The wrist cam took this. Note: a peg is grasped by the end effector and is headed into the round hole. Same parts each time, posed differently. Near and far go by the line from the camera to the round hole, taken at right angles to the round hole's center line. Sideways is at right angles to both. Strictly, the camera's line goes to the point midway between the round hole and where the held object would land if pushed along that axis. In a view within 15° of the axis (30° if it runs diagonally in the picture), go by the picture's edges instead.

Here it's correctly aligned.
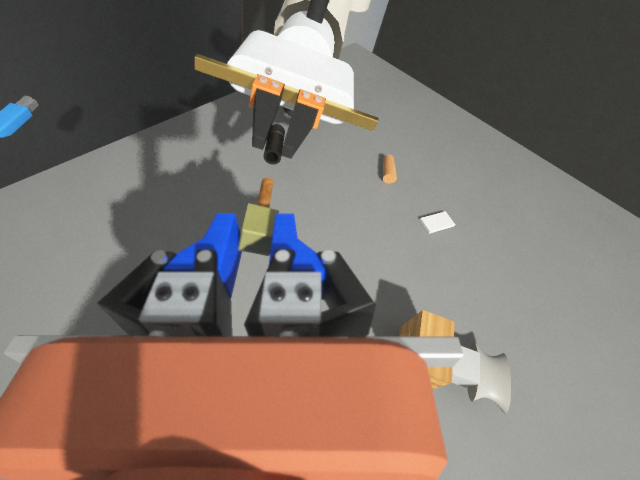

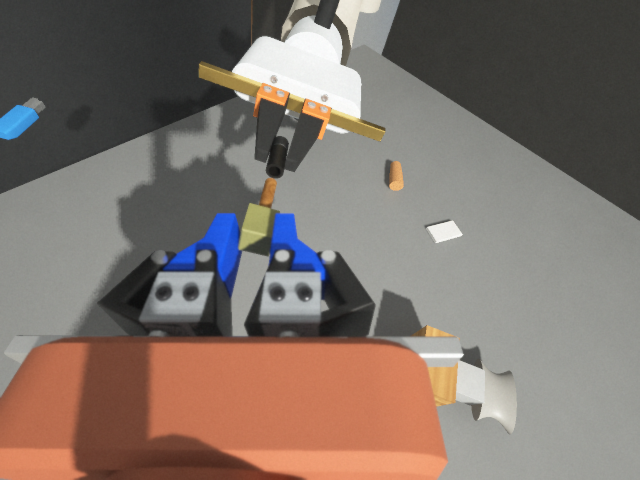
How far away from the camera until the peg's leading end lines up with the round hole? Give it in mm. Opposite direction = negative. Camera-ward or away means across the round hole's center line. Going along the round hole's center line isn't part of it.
1.9
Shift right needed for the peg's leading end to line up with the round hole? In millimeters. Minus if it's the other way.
0.6
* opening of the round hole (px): (274, 171)

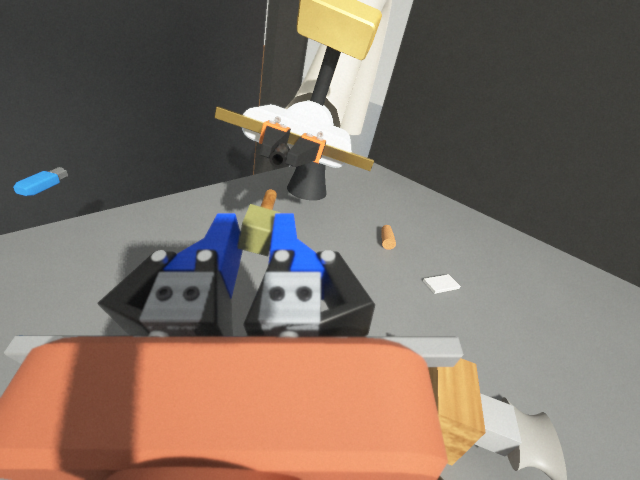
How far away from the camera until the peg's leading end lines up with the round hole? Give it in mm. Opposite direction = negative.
-9.1
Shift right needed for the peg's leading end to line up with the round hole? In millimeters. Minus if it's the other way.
-5.2
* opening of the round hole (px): (277, 159)

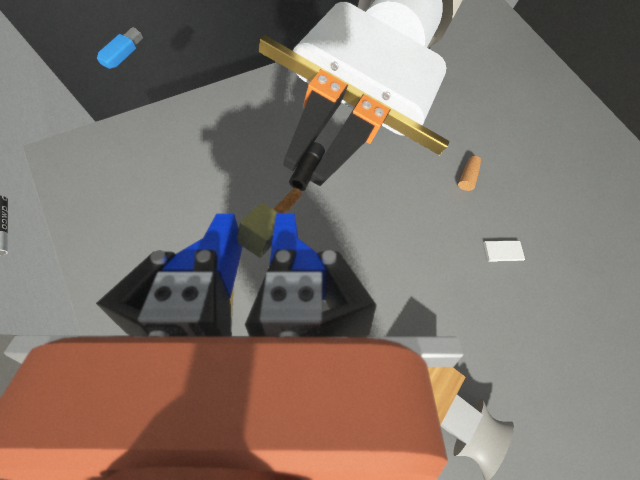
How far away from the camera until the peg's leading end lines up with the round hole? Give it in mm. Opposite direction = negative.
0.8
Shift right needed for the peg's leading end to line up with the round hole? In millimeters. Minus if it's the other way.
-1.6
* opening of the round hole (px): (297, 184)

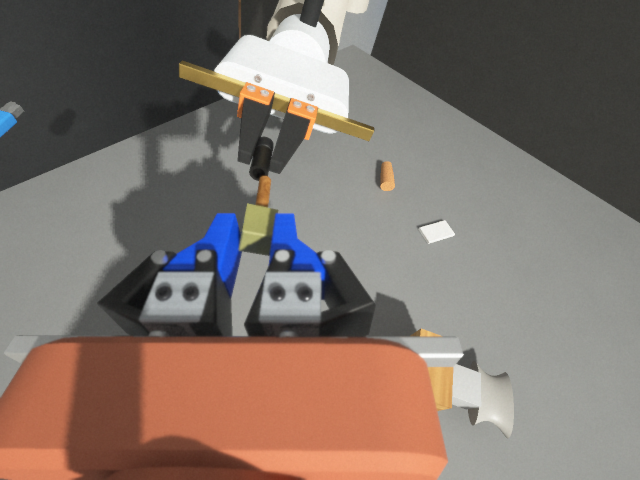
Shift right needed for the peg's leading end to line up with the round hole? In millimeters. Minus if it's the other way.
-3.6
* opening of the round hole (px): (258, 173)

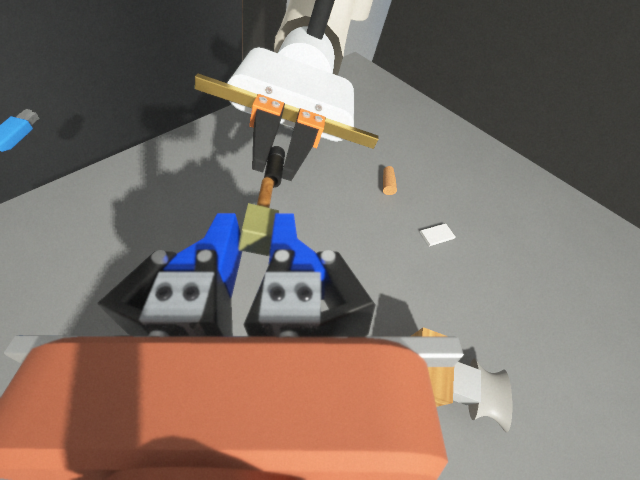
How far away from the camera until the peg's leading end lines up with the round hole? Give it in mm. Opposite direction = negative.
7.4
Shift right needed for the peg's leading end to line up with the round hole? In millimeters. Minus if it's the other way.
2.1
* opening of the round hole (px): (272, 180)

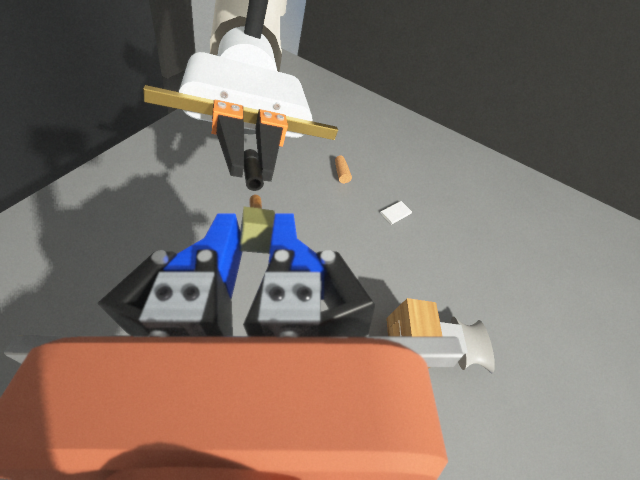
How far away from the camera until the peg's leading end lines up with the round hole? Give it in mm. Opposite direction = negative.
-0.2
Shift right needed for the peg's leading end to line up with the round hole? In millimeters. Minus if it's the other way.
1.1
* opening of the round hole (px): (254, 183)

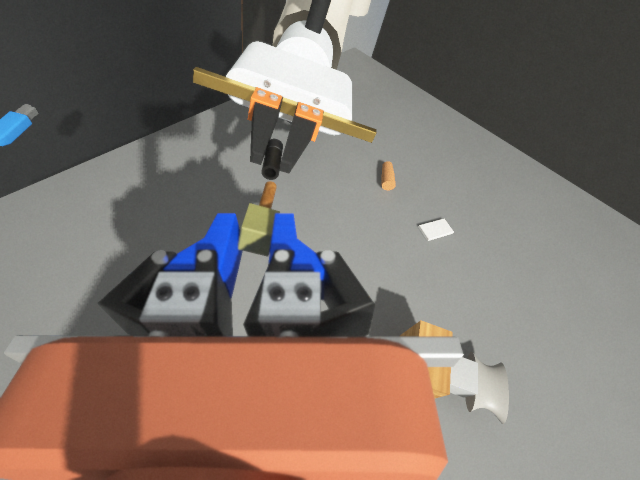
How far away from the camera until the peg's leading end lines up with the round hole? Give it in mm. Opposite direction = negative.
4.0
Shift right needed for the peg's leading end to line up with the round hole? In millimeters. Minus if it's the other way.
-1.4
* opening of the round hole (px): (270, 172)
